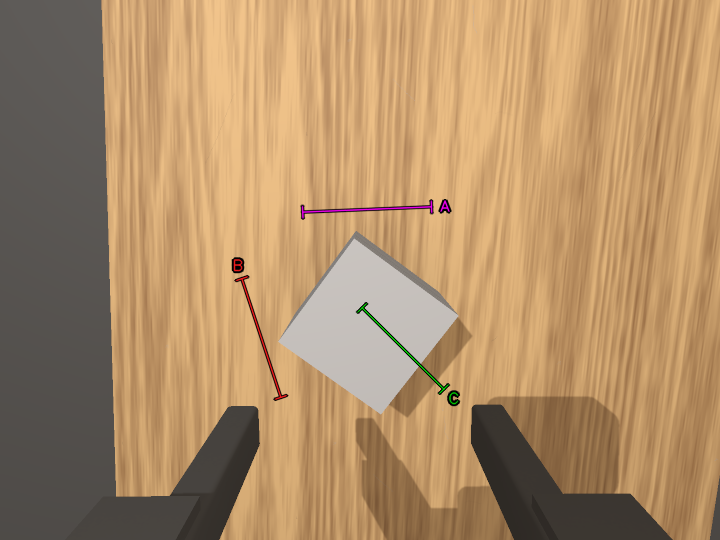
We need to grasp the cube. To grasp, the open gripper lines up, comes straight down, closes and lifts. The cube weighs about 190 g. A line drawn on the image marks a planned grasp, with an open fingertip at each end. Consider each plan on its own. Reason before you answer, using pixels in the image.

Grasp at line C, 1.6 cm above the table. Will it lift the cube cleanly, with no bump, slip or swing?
Open fingertips: (362, 307) and (443, 389)
Way in: a finger hits the cube at (369, 317).
Answer: No.

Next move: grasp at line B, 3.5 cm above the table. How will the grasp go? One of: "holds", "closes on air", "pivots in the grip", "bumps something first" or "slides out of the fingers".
Open fingertips: (241, 278) and (280, 397)
Way in: clear.
Between the pads: nothing. They close 0.7 cm to the side of it.
Answer: closes on air
